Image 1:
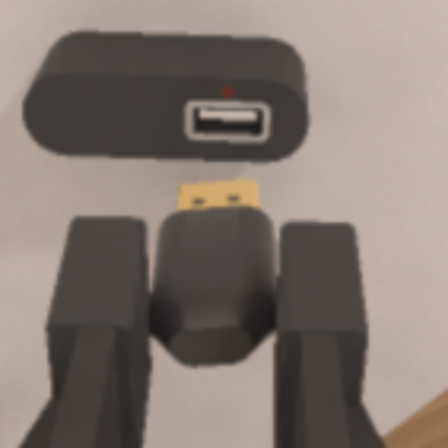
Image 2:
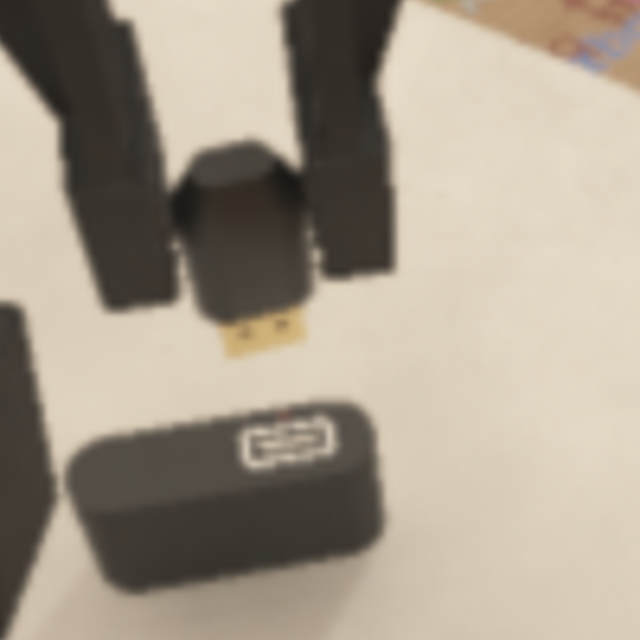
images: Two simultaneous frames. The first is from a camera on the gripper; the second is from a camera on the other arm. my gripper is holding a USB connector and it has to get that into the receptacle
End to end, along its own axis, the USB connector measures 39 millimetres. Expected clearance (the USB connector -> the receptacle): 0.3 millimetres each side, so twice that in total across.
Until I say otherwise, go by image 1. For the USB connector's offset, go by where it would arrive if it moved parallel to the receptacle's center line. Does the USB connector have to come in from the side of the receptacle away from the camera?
Yes
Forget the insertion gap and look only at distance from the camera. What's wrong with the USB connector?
Too far from the camera.
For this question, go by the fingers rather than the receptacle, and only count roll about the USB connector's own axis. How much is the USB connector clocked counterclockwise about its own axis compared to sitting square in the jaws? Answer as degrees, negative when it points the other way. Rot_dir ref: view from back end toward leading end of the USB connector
7
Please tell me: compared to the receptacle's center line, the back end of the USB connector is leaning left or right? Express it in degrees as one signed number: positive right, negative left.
1
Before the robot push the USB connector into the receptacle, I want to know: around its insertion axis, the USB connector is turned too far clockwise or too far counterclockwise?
Too far counterclockwise
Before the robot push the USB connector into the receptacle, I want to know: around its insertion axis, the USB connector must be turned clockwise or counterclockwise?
Clockwise
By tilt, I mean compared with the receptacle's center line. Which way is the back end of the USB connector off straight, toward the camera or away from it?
Away from the camera, by 6°.
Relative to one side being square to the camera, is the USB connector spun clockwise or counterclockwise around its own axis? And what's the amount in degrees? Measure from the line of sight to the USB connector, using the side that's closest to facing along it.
9° counterclockwise
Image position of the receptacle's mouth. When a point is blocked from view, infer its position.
[227, 121]
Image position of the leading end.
[218, 193]
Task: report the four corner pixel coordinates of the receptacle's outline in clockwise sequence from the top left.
[191, 106], [263, 108], [262, 136], [191, 133]
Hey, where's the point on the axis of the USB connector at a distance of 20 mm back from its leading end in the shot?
[215, 265]
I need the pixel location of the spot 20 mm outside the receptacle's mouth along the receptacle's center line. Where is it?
[223, 165]
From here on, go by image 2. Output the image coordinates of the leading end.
[264, 339]
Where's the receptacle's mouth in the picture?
[287, 442]
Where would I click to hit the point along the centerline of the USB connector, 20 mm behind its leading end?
[248, 255]
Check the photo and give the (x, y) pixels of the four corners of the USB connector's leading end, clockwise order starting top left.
[219, 337], [300, 316], [308, 341], [227, 362]
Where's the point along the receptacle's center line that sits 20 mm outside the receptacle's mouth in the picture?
[272, 363]
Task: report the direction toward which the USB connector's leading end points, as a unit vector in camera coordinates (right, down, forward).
[-0.04, 0.50, 0.87]
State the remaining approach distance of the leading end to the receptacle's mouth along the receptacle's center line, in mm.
28 mm
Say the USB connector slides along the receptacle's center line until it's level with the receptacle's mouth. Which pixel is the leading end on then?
[286, 450]
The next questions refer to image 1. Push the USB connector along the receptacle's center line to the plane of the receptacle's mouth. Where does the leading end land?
[225, 129]
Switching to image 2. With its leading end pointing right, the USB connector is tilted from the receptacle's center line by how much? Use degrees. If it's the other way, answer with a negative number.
-1
